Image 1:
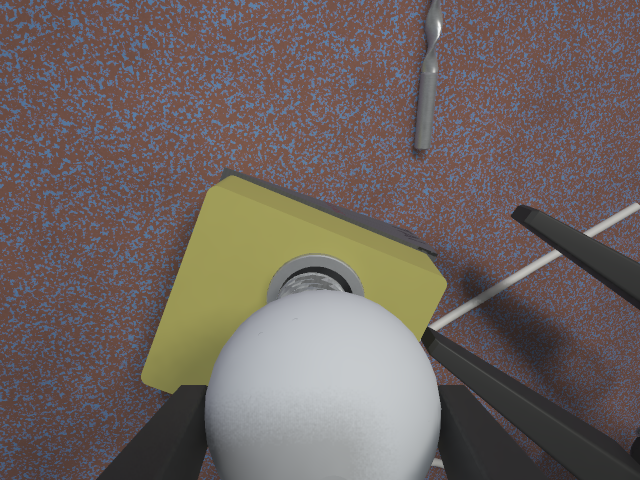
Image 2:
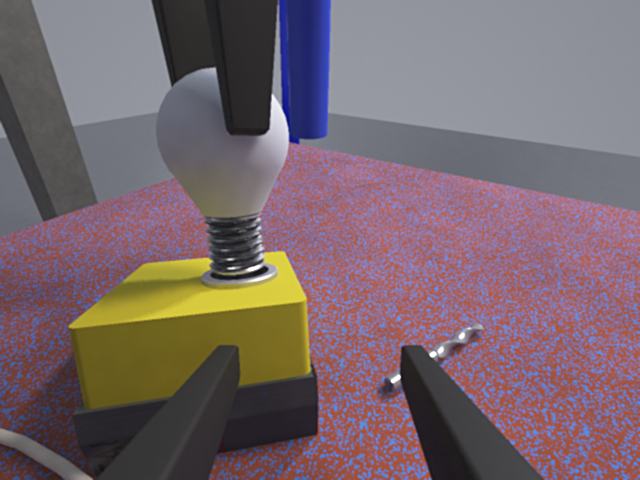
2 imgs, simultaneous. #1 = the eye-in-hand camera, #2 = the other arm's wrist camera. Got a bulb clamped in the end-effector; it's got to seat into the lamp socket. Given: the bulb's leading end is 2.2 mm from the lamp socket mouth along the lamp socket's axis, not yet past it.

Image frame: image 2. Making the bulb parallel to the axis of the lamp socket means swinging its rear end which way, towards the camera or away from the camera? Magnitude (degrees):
away, 4.0°

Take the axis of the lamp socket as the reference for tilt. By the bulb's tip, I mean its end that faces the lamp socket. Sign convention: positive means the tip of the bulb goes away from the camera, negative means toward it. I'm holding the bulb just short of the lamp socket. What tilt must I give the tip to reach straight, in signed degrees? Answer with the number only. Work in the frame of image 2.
-4.0

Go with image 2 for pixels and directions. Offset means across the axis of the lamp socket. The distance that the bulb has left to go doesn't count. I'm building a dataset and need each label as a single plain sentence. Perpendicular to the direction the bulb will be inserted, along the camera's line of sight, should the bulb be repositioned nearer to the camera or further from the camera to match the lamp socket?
It should be repositioned nearer to the camera.

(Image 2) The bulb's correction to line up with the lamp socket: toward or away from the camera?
Toward
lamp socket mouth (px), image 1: (315, 302)
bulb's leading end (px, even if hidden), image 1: (311, 305)
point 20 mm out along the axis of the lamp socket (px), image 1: (314, 326)
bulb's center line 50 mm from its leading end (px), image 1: (320, 386)
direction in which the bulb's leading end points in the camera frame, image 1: [-0.06, -0.26, 0.96]
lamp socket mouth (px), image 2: (240, 271)
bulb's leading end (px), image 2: (238, 266)
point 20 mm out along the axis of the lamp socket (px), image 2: (236, 229)
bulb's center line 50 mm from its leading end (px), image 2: (227, 157)
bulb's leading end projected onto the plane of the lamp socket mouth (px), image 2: (238, 271)
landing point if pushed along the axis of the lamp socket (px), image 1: (312, 303)

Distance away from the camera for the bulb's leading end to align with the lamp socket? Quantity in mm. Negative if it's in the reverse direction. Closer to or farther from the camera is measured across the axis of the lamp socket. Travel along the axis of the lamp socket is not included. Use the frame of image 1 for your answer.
-0.2
